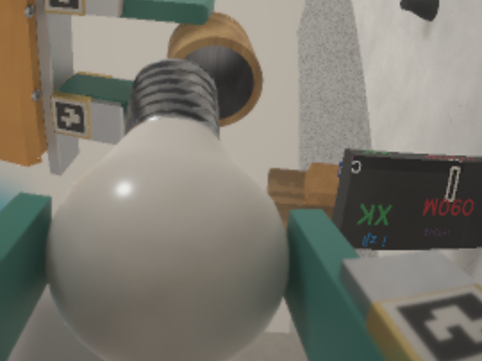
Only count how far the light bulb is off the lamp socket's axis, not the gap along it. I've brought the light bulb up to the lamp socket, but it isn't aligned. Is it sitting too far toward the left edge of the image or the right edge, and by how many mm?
The left edge, 12.5 mm
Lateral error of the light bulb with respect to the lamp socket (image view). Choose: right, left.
Left
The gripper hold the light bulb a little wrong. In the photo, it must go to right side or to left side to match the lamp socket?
Right side
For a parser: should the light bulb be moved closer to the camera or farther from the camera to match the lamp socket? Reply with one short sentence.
It should be moved farther from the camera.
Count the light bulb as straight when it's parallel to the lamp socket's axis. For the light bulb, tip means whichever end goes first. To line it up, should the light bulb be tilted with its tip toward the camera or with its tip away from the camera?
Tilt it 14° with its tip away from the camera.
